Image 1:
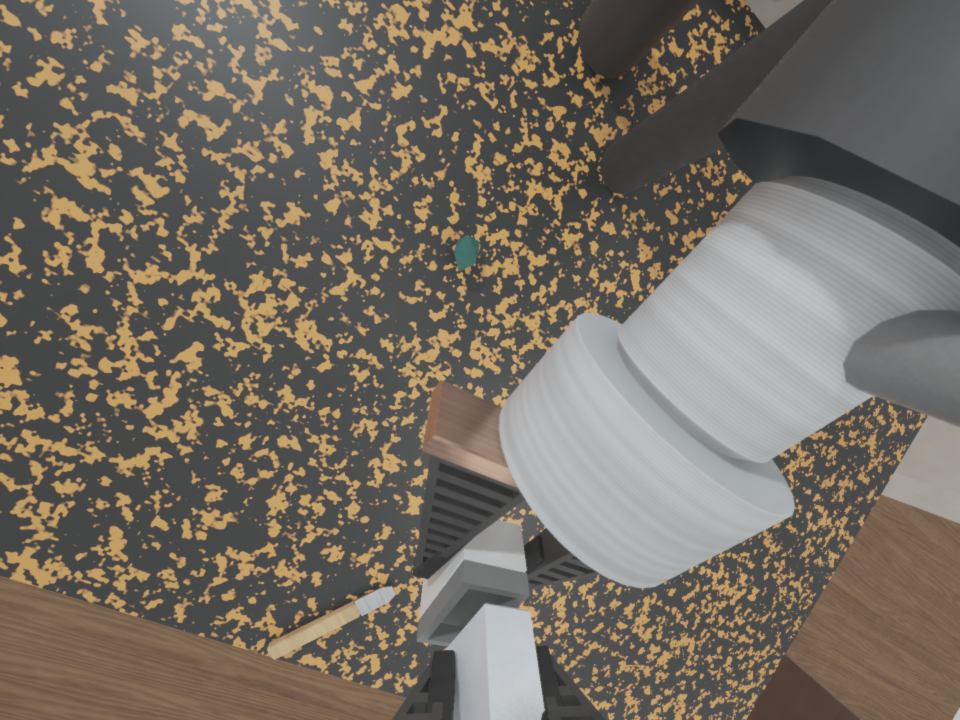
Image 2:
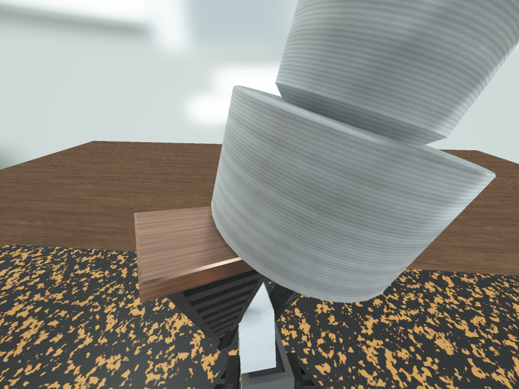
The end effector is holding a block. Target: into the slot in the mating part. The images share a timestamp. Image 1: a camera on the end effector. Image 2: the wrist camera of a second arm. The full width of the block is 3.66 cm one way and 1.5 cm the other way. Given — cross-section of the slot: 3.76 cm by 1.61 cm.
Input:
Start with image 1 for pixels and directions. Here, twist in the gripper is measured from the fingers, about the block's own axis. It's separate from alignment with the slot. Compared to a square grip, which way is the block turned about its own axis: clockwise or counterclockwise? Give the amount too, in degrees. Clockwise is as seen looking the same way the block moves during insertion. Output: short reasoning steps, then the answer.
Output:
Across its leading end, its midline runs from (462, 629) to (502, 635)
Square in the fingers, that would run from (461, 633) to (504, 630)
So it's rolled about 25° clockwise
Final answer: 25 deg clockwise
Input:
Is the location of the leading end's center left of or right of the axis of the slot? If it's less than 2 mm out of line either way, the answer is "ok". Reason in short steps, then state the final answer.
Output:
Leading end at (482, 632), slot at (469, 620)
Gap along the axis ≈ 3.4 mm
Pushed straight in, it lands at (482, 620)
Its miss has a component of 13.2 px right
Scale that way ≈ 3.04 px/mm
Offset = 13.2 / 3.04 = 4.3 mm
Final answer: right
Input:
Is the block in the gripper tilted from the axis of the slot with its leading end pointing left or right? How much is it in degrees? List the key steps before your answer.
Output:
Leading end at (482, 632)
10 mm back along its center line: (484, 671)
If it were straight, that would be at (483, 671)
The difference has a component of 0.9 px right
At about 3.36 px/mm, that's 0.9 / 3.36 = 0.3 mm
Its rear end leans asin(0.3 / 10) = 2° that way, so its leading end points left
Final answer: 2 deg left
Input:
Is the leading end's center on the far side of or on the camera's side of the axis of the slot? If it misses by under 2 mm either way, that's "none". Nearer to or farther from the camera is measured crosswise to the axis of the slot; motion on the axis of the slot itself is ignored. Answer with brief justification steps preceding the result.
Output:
Image 1: leading end at (482, 632), slot at (469, 620)
Image 2: leading end at (253, 338), slot at (260, 340)
Let g be the gap along the axis, d the offset away from image 1's camera, and s the offset to the right in image 1
s ≈ 4.4 mm
In image 1 it looks 3.2 mm out along the axis: 0.93 g + 0.37 d - 0.01 s = 3.2
In image 2 it looks -3.8 mm across the axis (right is positive): -0.53 d - 0.85 s = -3.8
Solving: g = 3.4 mm, d = 0.1 mm
Final answer: none
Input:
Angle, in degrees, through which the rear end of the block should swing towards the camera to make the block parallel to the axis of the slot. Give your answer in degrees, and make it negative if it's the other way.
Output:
0
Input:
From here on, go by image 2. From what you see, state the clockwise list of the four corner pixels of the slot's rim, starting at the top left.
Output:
(243, 318), (268, 315), (285, 371), (249, 378)
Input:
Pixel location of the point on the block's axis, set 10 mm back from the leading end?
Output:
(252, 319)
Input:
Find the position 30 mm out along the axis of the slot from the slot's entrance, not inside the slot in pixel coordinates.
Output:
(259, 285)
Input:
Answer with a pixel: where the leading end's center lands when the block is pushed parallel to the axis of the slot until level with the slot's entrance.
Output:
(253, 344)
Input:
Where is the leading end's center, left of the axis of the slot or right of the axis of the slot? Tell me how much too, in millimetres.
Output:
3.8 mm left
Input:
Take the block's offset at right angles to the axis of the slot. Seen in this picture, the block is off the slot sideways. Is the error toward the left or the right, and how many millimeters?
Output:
Toward the left, 3.8 mm
